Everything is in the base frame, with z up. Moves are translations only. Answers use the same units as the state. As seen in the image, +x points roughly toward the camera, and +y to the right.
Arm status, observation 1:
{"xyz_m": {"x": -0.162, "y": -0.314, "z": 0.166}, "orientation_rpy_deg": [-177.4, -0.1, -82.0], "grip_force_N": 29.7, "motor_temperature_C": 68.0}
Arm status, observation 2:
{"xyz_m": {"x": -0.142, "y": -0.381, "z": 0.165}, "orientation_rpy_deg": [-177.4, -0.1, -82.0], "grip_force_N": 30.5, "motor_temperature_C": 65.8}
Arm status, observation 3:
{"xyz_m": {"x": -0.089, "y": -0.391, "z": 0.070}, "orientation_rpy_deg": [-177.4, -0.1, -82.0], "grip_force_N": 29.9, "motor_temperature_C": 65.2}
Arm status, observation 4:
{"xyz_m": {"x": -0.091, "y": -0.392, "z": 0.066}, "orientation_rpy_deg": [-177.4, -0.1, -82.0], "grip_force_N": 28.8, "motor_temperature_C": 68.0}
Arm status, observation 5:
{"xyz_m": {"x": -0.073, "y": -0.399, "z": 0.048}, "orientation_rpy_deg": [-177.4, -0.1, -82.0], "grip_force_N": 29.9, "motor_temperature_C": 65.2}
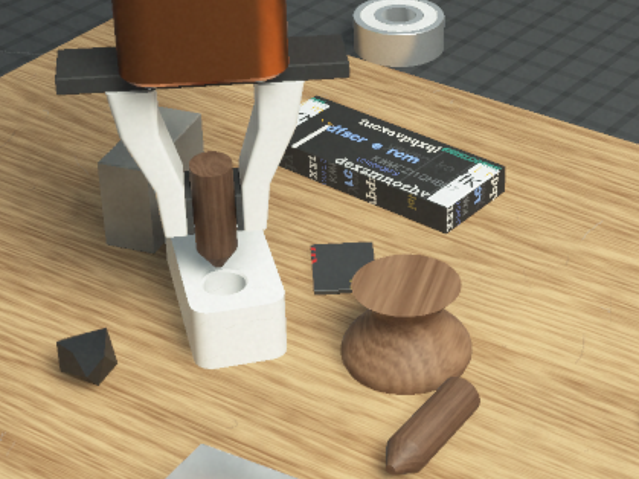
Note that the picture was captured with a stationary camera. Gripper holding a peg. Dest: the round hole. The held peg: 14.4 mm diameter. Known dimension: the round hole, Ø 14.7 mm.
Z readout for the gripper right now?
0.048
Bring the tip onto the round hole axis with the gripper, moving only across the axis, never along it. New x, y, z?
{"x": -0.068, "y": -0.397, "z": 0.048}
